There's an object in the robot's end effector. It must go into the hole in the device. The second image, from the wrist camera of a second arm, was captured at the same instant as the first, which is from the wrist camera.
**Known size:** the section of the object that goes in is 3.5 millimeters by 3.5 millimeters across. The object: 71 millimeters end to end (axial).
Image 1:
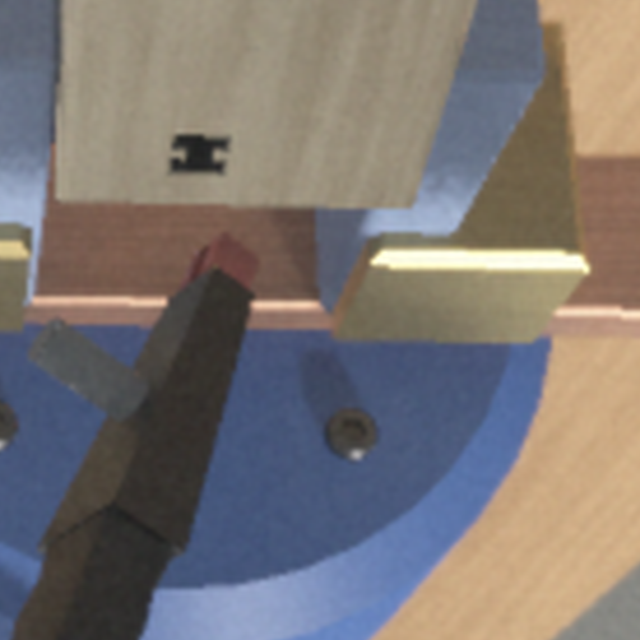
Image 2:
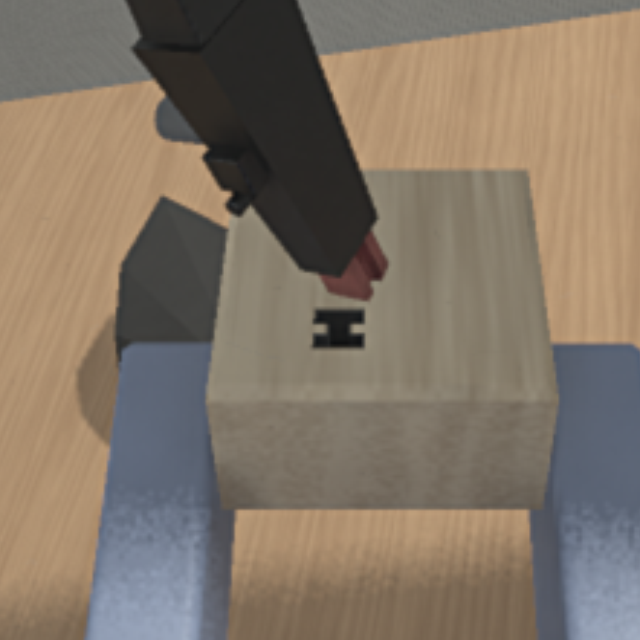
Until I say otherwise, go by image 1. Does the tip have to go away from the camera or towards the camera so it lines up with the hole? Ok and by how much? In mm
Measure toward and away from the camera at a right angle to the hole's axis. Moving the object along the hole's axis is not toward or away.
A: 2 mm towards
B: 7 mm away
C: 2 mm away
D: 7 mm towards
A

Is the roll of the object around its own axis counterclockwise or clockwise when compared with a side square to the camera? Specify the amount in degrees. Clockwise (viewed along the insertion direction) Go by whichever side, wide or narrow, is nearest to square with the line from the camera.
Unclear from this view: somewhere between 39.0 degrees clockwise and 6.0 degrees clockwise. I'd look again from closer, or from another side.

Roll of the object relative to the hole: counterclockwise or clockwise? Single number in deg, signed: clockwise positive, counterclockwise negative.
29.1

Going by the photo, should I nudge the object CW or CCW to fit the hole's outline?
Nudge it 29.1° CCW.

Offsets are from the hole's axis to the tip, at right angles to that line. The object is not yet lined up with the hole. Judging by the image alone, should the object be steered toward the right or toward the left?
Toward the left

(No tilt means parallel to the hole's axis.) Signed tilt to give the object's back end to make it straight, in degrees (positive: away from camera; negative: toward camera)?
+5.0°

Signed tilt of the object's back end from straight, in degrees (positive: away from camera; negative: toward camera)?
-5.0°
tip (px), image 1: (229, 251)
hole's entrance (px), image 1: (199, 155)
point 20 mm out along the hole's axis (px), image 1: (216, 378)
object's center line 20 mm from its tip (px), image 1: (143, 466)
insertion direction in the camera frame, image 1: [0.02, -0.81, 0.59]
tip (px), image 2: (362, 284)
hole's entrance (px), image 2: (339, 328)
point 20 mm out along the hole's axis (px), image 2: (332, 141)
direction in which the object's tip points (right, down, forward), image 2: [0.35, 0.74, 0.58]
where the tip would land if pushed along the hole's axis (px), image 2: (363, 347)
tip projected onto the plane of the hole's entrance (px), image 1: (223, 173)

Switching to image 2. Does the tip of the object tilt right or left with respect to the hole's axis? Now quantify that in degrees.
20.1 degrees right

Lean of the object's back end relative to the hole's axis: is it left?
yes
